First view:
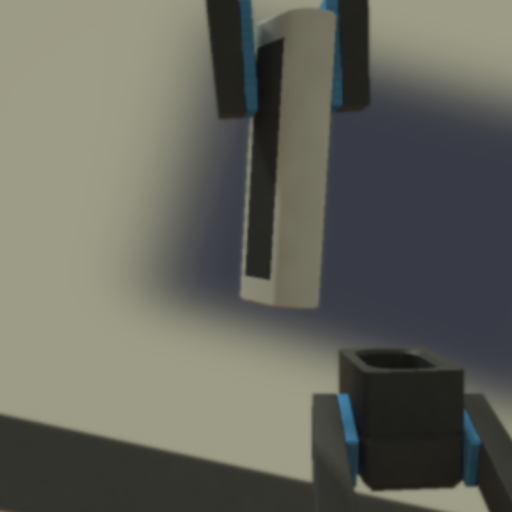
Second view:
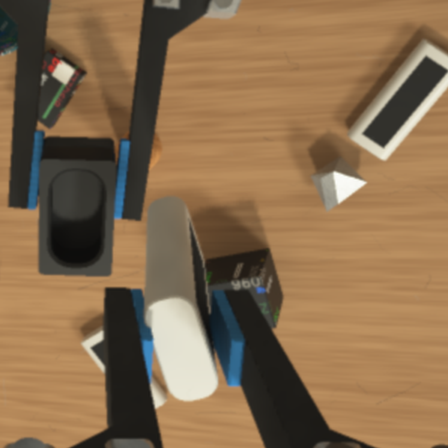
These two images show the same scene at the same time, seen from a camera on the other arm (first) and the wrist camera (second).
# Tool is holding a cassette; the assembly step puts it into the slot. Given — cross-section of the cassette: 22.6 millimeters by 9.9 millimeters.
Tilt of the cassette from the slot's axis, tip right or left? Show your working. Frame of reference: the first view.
Tip at [277, 303]
50 mm back along its center line: [292, 53]
If it were straight, that would be at [273, 52]
The difference has a component of 18.3 px right
At about 5.01 px/mm, that's 18.3 / 5.01 = 3.7 mm
Its back end leans asin(3.7 / 50) = 4° that way, so its tip points left
Answer: left

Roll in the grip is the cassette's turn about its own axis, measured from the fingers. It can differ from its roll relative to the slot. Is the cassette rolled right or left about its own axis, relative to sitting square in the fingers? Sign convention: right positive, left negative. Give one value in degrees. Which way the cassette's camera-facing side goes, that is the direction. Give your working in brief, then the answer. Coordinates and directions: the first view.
Across its tip, its midline runs from [256, 302] to [299, 303]
Square in the fingers, that would run from [254, 301] to [301, 304]
So it's rolled about 20° right
Answer: 20

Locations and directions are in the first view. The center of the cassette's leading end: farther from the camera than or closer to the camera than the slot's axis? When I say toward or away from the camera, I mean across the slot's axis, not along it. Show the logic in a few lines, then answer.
The first view: tip at [277, 303], slot at [396, 358]
The second view: tip at [175, 238], slot at [76, 219]
Let g be the gap along the axis, d the offset away from the first view's camera, and s the offset to the right in the first view
s ≈ -24.4 mm
In the first view it looks 11.2 mm out along the axis: 0.99 g + 0.15 d + 0.01 s = 11.2
In the second view it looks 3.7 mm out along the axis: 0.36 g + 0.92 d - 0.14 s = 3.7
Solving: g = 12.2 mm, d = -4.5 mm
Answer: closer

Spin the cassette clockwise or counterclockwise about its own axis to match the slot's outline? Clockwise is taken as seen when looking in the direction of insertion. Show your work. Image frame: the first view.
Across its tip, its midline runs from [256, 302] to [299, 303]
Matched to the slot, that would run from [254, 301] to [301, 304]
So it's rolled about 20° counterclockwise
Answer: clockwise

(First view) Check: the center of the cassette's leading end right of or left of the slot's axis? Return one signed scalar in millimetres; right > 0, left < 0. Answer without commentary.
-24.4

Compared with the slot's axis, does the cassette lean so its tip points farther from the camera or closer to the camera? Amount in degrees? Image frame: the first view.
1° closer
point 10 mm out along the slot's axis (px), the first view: [396, 310]
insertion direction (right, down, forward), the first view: [0.02, 0.99, 0.11]
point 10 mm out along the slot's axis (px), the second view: [75, 233]
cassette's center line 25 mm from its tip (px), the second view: [177, 280]
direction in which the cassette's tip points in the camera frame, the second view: [0.13, -0.33, 0.94]
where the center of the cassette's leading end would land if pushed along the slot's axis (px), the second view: [171, 220]
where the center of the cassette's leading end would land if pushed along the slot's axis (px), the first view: [278, 362]
